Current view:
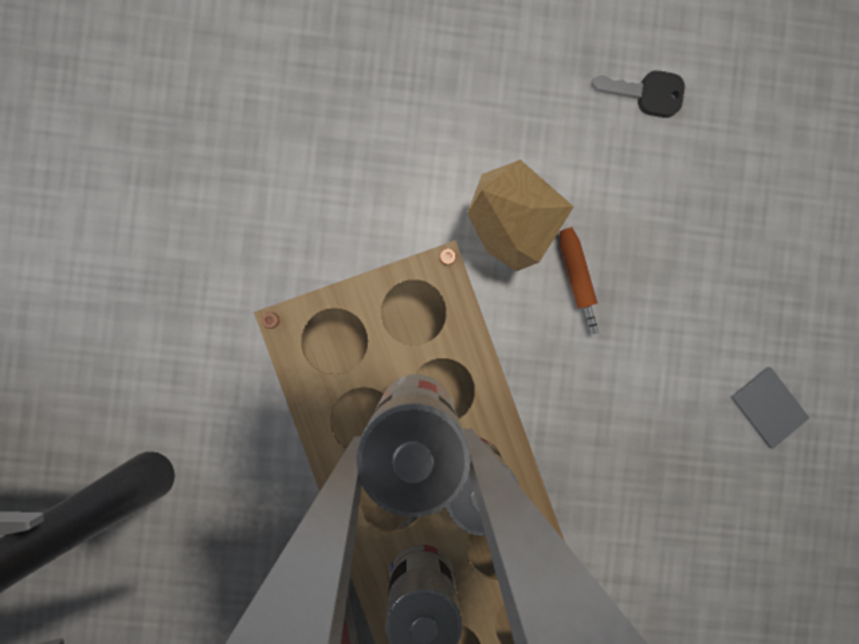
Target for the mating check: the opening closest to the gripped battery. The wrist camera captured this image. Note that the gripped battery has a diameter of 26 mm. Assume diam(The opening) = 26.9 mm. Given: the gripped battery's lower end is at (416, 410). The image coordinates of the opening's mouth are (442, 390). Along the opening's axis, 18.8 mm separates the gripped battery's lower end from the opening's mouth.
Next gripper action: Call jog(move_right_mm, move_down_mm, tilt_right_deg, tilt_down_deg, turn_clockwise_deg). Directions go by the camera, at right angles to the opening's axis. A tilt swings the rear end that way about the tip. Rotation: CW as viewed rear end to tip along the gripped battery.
jog(11.2, -3.5, 2, 0, 0)
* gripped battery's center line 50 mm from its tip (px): (413, 460)
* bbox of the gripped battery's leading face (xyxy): [380, 374, 452, 446]
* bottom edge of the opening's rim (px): (442, 423)
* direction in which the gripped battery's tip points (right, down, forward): [0.00, 0.01, 1.00]
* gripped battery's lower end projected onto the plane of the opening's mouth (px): (415, 399)
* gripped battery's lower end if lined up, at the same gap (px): (447, 400)
